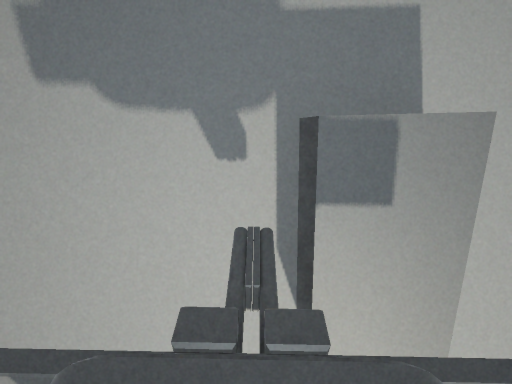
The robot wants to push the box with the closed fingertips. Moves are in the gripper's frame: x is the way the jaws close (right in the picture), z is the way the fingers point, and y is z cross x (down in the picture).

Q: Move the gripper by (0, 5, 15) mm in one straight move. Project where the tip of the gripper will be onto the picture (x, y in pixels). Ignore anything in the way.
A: (253, 224)

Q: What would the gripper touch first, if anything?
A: Nothing
